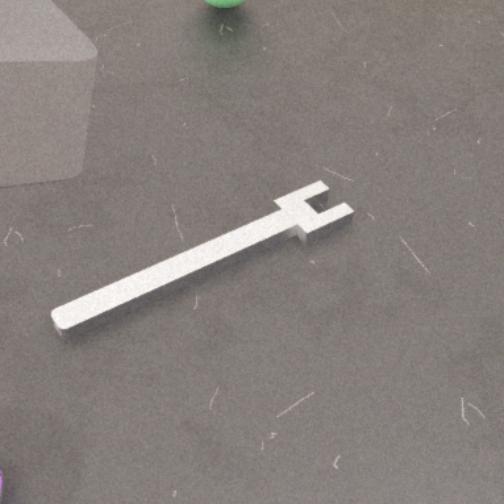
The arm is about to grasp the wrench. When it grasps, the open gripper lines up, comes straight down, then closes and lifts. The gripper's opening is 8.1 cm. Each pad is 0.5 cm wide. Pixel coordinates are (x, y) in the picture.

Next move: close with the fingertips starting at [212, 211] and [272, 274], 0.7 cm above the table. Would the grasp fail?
No
